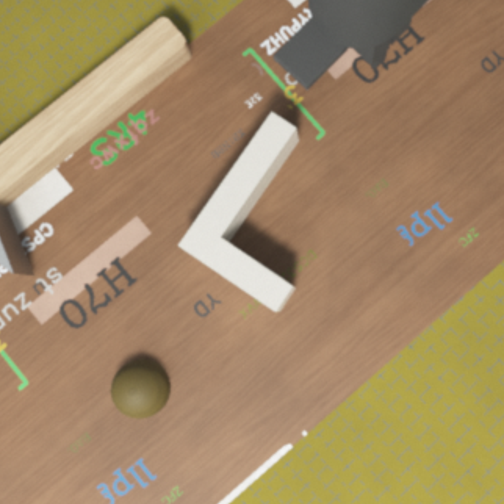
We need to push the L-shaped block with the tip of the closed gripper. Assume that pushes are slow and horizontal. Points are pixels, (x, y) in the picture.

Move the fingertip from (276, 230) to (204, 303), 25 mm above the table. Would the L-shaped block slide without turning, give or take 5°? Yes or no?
No
